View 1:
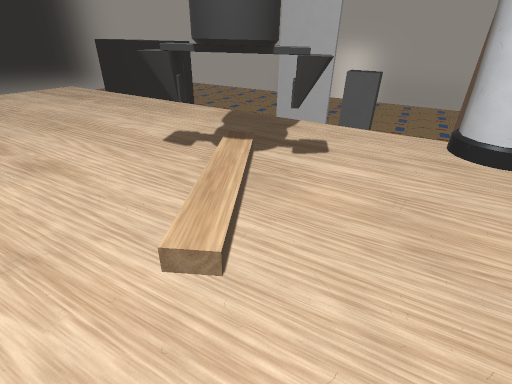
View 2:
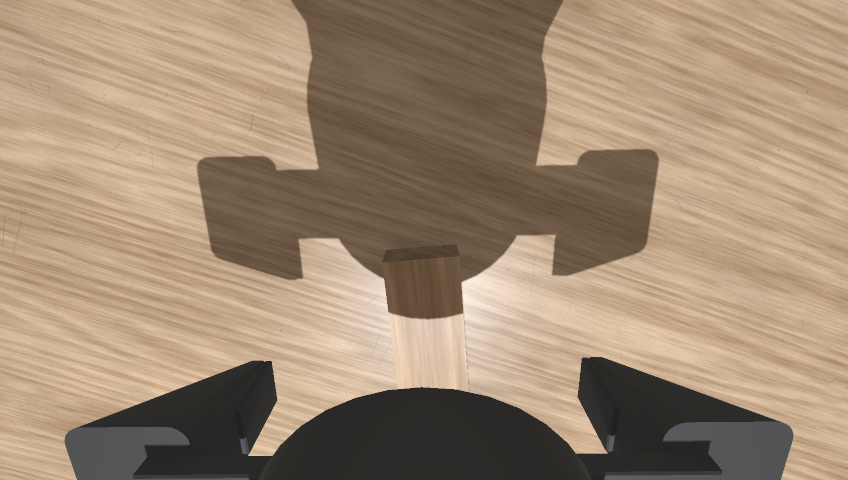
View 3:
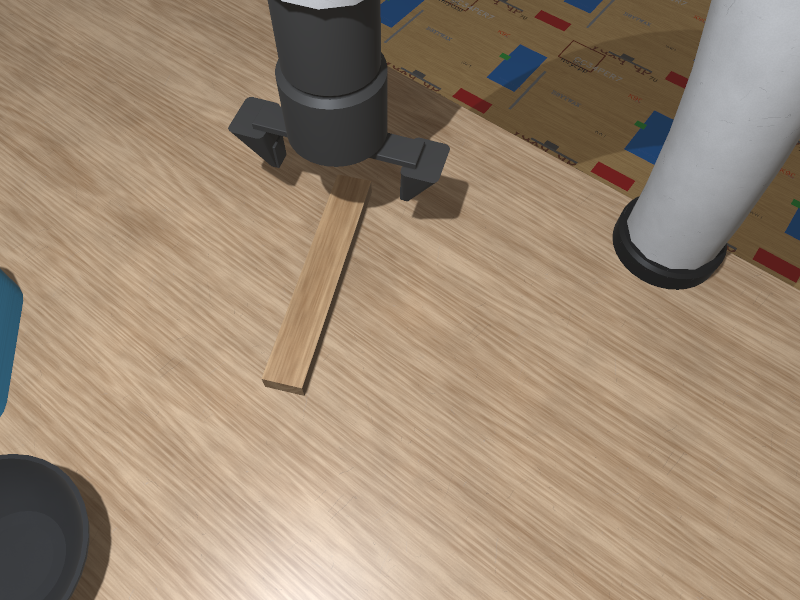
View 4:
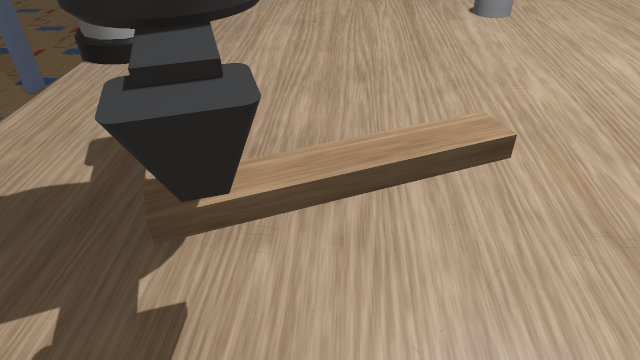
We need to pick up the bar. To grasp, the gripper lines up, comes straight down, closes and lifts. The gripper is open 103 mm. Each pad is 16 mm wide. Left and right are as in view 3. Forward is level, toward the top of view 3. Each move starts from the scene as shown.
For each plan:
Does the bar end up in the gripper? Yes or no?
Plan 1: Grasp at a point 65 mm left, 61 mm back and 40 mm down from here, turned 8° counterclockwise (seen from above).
No
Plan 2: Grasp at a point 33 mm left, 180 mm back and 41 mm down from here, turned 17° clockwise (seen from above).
No
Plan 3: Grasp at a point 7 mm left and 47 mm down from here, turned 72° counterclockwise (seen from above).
No
